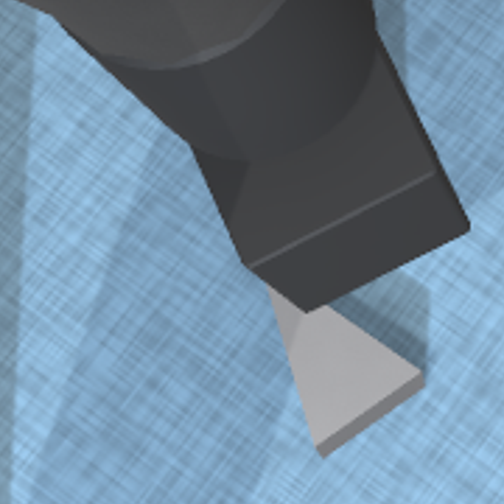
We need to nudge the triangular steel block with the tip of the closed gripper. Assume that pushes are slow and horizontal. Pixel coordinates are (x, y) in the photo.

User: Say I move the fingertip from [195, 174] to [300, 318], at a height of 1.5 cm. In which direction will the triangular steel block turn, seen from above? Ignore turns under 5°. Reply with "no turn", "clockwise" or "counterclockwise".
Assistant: no turn
